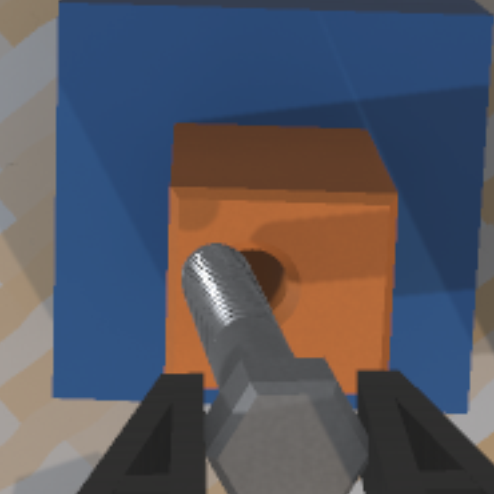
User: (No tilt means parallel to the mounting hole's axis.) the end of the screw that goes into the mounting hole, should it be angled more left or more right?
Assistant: right

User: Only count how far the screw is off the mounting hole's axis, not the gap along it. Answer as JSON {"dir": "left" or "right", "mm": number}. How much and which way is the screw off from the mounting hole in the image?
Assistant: {"dir": "left", "mm": 5.2}

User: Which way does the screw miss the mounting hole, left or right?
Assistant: left

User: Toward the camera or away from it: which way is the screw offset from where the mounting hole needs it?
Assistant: Toward

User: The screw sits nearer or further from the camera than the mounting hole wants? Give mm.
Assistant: Nearer, 4.4 mm.

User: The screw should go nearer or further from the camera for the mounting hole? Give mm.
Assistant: Further, 4.4 mm.
